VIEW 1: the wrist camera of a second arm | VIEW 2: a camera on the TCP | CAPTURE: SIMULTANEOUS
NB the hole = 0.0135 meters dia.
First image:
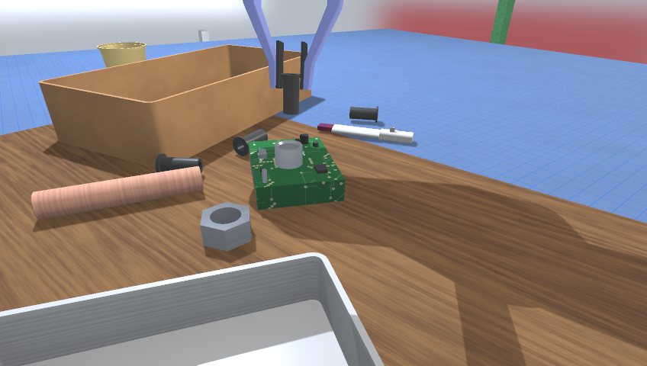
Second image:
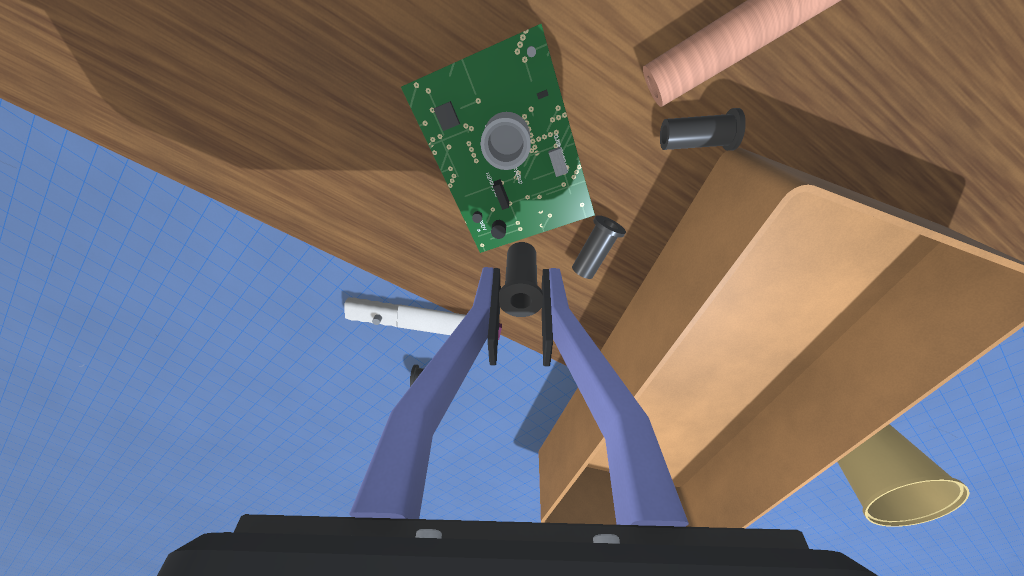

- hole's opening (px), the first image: [288, 145]
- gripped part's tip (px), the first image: [291, 113]
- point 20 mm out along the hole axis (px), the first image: [287, 116]
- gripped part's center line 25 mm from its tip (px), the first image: [291, 79]
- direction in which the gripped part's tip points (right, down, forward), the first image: [-0.04, 0.93, 0.36]
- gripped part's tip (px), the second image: [521, 254]
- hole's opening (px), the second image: [505, 144]
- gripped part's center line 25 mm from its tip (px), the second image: [520, 294]
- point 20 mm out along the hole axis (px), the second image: [503, 159]
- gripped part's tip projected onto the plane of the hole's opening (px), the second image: [521, 244]
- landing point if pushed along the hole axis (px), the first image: [291, 124]
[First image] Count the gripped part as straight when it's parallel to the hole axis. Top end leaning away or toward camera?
away
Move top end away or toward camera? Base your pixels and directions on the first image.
toward
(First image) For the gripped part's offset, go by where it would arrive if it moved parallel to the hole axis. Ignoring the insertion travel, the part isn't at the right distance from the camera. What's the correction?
Bring it closer to the camera.
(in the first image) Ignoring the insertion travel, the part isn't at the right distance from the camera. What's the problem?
It's too far from the camera.
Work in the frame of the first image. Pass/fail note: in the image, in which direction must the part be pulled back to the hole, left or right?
Left
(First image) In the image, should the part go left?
Yes
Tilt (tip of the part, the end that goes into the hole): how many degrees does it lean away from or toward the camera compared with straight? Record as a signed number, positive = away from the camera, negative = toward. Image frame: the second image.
-7.6°
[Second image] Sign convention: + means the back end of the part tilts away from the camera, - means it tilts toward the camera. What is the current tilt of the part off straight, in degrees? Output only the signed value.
+7.6
